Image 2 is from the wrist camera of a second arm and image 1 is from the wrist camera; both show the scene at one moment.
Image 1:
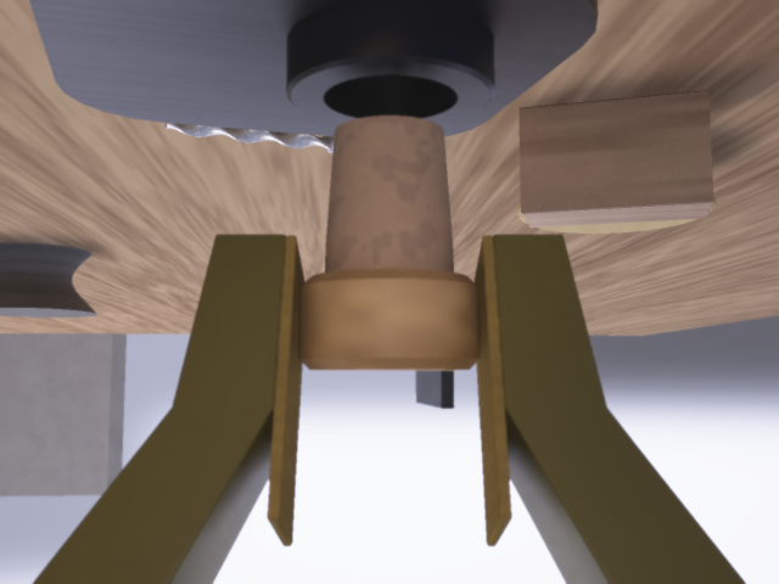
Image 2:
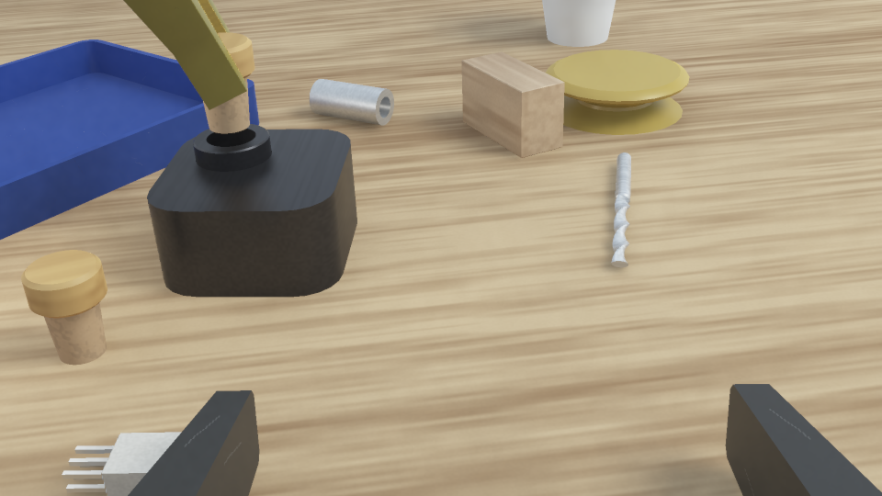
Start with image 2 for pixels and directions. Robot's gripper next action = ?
It's lined up and straight, so slide it straight in.
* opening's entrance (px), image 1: (390, 99)
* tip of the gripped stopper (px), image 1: (389, 132)
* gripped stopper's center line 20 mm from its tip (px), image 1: (389, 335)
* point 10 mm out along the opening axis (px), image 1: (390, 198)
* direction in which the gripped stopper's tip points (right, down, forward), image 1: [0.00, -0.99, 0.10]
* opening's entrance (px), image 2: (231, 137)
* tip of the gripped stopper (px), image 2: (229, 125)
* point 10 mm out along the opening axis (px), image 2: (225, 102)
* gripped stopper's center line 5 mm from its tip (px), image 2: (227, 108)
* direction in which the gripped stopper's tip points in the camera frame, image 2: [0.03, 0.87, 0.49]
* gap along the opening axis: 3.3 mm
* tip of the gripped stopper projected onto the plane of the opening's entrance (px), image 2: (231, 137)
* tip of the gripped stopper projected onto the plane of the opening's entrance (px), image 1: (389, 100)
